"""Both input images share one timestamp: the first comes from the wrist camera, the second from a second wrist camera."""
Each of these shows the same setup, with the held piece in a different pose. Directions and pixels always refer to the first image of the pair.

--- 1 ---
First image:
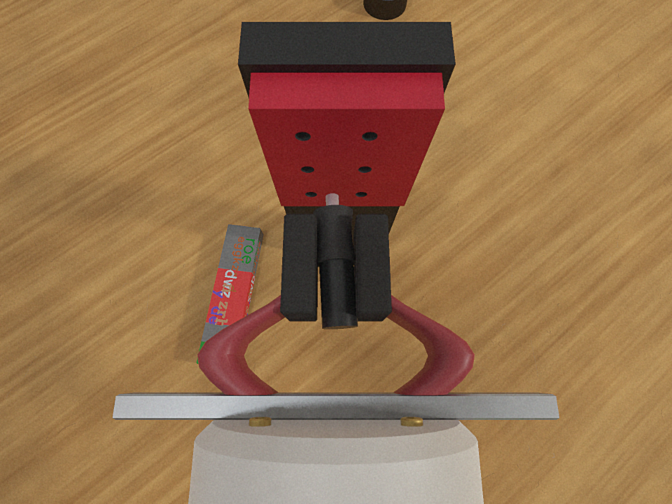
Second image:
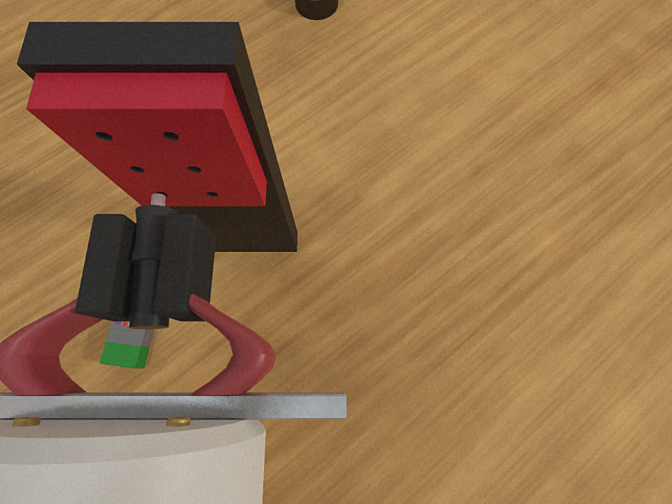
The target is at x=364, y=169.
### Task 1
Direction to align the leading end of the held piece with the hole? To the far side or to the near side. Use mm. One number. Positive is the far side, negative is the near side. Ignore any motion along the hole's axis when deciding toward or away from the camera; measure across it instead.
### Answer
-0.2
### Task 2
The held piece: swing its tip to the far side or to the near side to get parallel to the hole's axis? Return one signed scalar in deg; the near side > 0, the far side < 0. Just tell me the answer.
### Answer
-1
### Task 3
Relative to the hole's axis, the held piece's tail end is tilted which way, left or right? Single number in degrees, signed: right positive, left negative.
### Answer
+3
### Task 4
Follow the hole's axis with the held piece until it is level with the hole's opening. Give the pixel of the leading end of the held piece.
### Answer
x=332, y=170

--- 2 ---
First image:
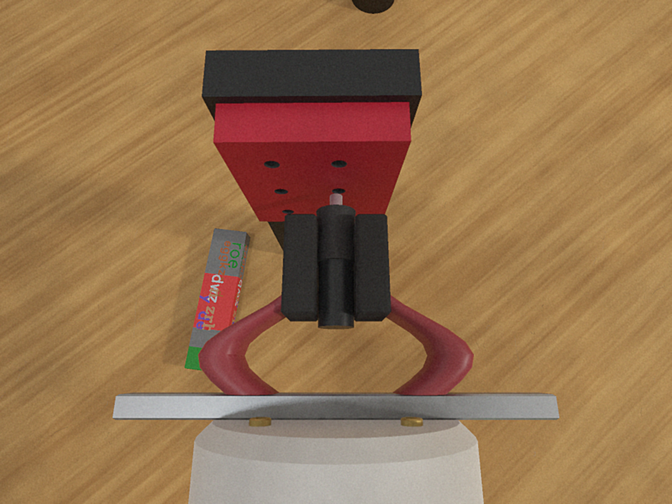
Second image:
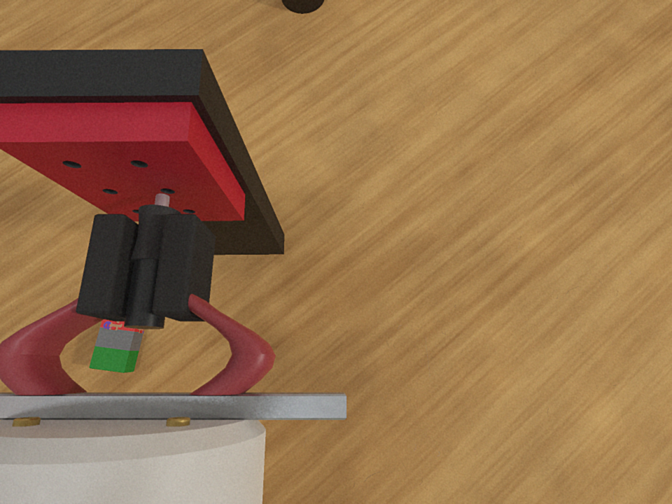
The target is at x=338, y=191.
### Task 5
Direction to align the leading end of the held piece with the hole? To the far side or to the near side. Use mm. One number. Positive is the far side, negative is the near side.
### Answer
+1.0
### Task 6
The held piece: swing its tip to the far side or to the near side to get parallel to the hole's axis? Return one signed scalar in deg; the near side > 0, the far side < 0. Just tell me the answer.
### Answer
+2
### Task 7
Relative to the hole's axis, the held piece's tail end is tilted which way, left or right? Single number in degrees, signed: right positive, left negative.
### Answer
0
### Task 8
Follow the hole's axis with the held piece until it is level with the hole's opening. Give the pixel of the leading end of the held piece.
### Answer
x=335, y=189

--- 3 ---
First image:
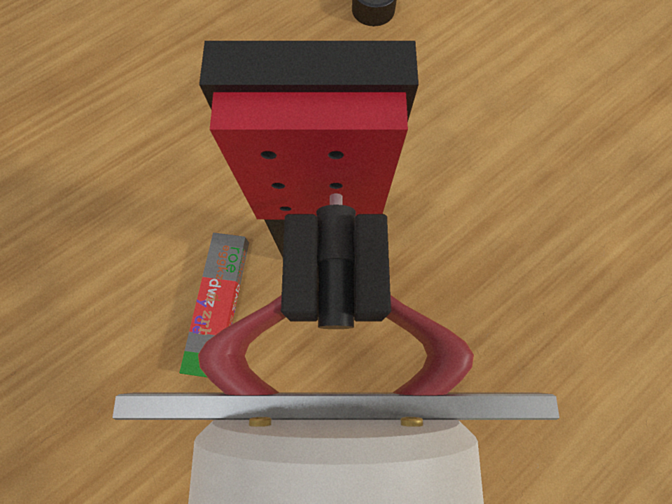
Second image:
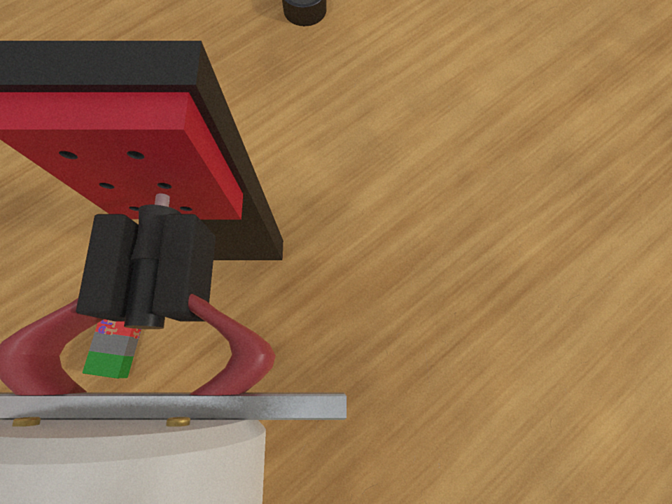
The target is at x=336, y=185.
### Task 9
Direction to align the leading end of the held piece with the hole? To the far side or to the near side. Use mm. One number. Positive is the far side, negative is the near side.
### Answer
0.0
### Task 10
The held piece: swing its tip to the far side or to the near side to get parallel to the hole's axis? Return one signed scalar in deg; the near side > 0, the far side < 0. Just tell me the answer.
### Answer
0
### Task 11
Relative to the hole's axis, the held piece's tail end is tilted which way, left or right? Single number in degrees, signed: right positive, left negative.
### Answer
0
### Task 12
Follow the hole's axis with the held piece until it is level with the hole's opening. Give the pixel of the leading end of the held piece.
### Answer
x=336, y=185

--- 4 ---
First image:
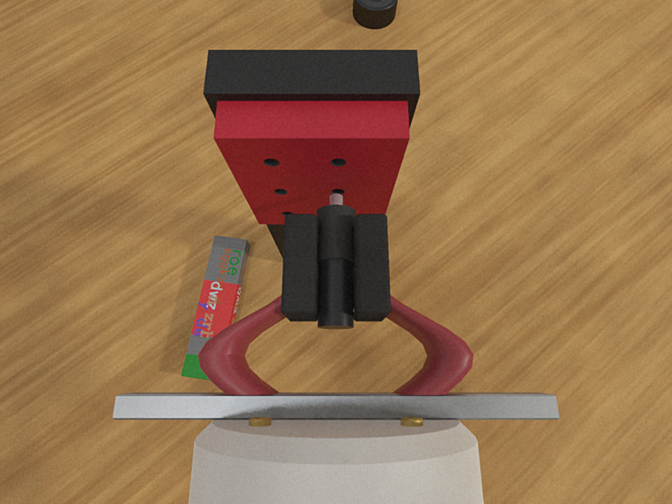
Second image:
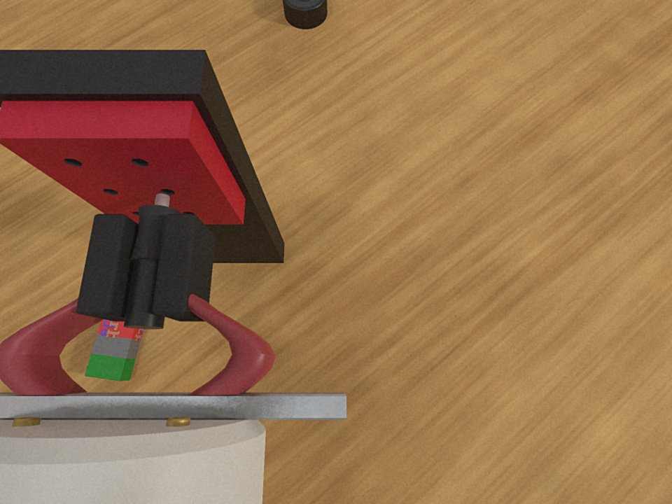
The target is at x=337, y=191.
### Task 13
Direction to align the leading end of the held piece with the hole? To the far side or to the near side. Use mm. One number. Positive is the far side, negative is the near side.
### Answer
+1.4
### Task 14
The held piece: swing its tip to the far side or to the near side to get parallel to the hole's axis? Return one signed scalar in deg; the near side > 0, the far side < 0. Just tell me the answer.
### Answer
0
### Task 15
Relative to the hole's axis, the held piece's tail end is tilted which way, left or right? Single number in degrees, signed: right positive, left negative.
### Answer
0
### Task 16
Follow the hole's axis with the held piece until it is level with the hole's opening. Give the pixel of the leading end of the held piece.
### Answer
x=336, y=189

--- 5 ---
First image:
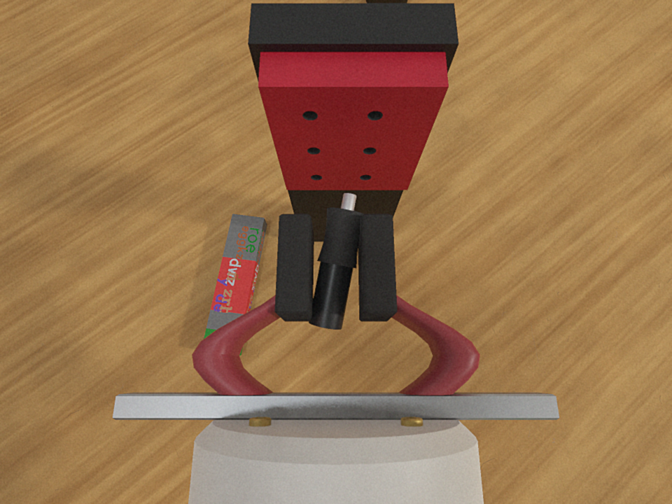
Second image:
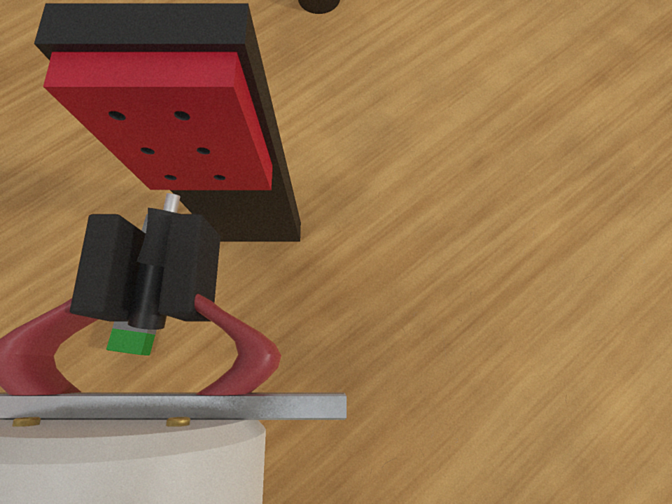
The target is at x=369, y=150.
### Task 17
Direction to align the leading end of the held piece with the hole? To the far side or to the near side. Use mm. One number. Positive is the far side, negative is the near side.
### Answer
+3.0
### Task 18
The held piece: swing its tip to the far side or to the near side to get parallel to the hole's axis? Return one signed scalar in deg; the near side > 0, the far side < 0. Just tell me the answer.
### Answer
-14
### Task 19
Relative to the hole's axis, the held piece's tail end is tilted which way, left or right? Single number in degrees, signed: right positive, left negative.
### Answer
-12
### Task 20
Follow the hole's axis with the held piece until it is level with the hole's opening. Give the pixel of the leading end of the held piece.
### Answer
x=349, y=146

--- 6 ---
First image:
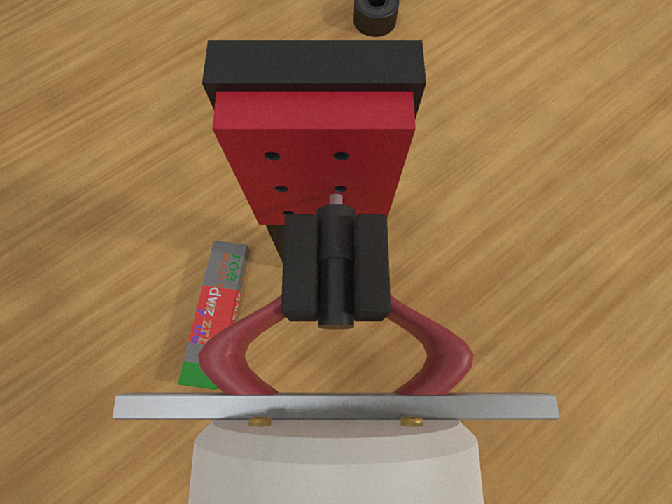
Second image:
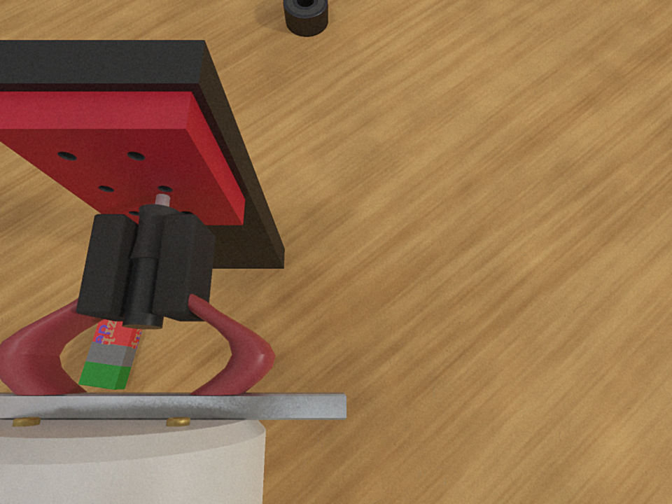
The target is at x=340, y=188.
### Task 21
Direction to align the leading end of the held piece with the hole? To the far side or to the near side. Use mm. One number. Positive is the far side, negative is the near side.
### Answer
-2.3
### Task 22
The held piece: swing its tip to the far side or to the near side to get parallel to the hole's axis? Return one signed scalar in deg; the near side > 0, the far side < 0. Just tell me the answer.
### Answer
0
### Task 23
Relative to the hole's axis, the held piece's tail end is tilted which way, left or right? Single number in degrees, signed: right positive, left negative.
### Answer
0
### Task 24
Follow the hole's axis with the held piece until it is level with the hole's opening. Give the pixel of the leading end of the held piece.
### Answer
x=335, y=192
